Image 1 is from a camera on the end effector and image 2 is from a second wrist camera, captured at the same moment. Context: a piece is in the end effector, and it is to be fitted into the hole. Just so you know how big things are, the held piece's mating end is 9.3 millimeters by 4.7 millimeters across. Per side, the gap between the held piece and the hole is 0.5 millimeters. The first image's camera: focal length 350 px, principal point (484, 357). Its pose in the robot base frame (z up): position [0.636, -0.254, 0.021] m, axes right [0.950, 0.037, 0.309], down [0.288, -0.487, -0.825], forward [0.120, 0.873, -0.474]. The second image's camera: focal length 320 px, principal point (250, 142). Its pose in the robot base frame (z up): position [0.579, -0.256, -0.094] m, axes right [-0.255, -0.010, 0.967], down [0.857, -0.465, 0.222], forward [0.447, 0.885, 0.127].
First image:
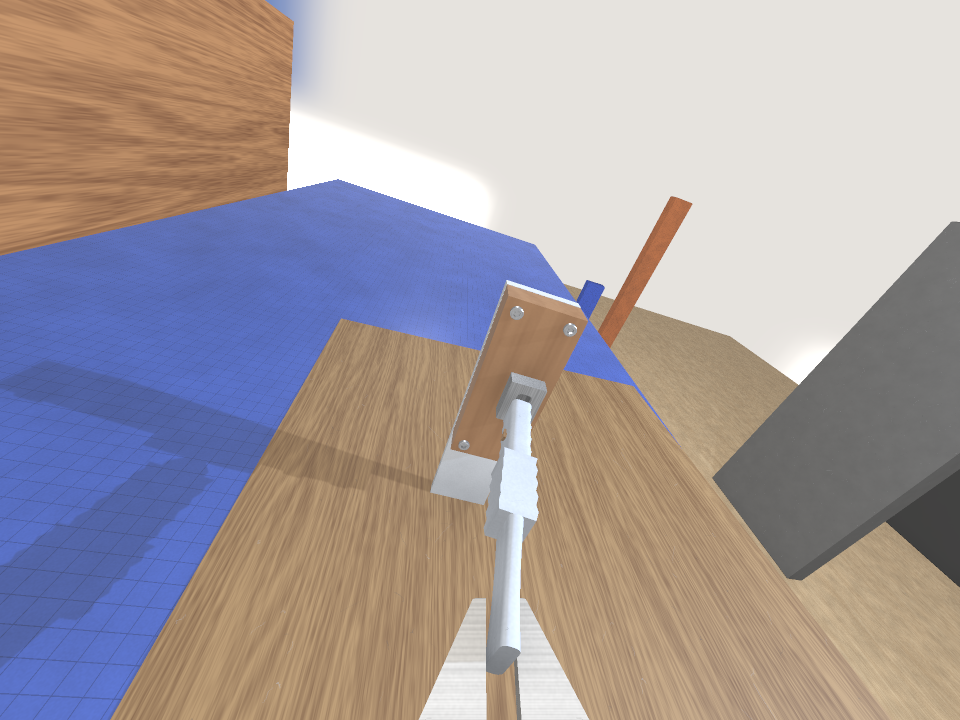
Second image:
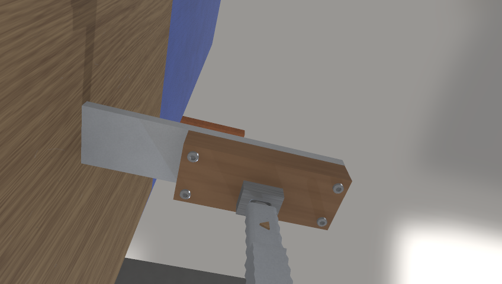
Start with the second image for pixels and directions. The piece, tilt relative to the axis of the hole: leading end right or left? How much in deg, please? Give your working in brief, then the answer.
Leading end at (259, 204)
30 mm back along its center line: (264, 246)
If it were straight, that would be at (262, 251)
The difference has a component of 2.3 px right
At about 2.47 px/mm, that's 2.3 / 2.47 = 0.9 mm
Its back end leans asin(0.9 / 30) = 2° that way, so its leading end points left
Answer: left, 2°

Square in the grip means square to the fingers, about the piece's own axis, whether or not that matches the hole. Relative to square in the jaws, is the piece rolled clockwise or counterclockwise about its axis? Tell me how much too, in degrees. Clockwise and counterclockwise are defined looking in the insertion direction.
clockwise, 19°

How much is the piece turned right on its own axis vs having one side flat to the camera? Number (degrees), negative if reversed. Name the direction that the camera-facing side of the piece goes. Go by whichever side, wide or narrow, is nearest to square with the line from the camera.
21

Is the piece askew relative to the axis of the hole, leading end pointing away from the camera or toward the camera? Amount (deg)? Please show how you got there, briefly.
Leading end at (259, 204)
30 mm back along its center line: (264, 246)
If it were straight, that would be at (262, 251)
The difference has a component of 5.2 px toward the camera
At about 1.78 px/mm, that's 5.2 / 1.78 = 2.9 mm
Its back end leans asin(2.9 / 30) = 6° that way, so its leading end points away from the camera
Answer: away, 6°

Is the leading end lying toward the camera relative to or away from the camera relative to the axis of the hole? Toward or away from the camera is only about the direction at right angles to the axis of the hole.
toward

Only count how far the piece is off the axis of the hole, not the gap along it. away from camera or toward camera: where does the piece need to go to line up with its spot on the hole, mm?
away from camera, 1.5 mm
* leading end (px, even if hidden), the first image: (517, 405)
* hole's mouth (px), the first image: (521, 405)
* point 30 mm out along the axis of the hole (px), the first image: (526, 456)
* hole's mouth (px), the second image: (259, 206)
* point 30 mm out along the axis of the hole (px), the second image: (261, 253)
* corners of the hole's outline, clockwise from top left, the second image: (251, 199), (271, 203), (268, 212), (248, 208)
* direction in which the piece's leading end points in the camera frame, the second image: [-0.03, -0.39, 0.92]
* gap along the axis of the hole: 0.3 mm
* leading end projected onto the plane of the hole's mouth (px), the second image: (259, 203)
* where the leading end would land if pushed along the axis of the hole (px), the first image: (517, 404)

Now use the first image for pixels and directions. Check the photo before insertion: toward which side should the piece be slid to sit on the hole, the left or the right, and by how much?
The right, 1.5 mm

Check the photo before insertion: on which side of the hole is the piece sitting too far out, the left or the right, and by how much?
The left, 1.5 mm
